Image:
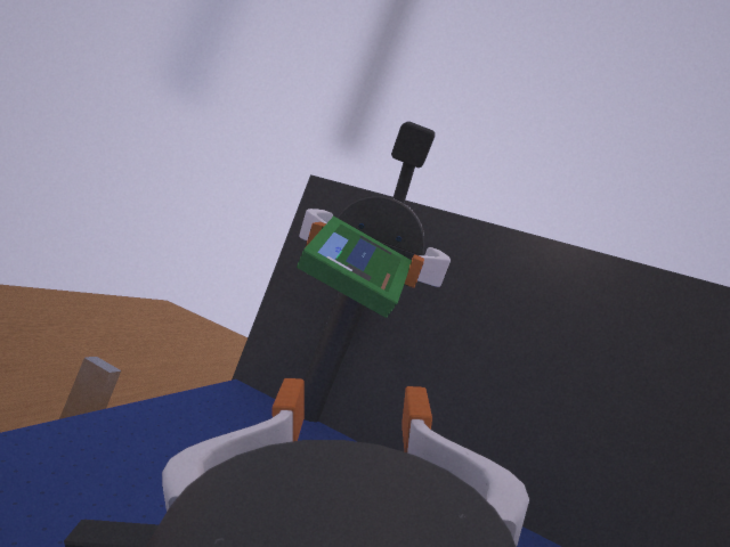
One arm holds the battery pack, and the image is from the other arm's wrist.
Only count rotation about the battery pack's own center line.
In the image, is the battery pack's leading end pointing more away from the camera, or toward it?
Toward
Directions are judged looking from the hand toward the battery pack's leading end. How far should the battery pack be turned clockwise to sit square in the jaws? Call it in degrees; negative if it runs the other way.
12.0
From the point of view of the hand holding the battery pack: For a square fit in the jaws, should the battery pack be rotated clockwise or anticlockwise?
Clockwise
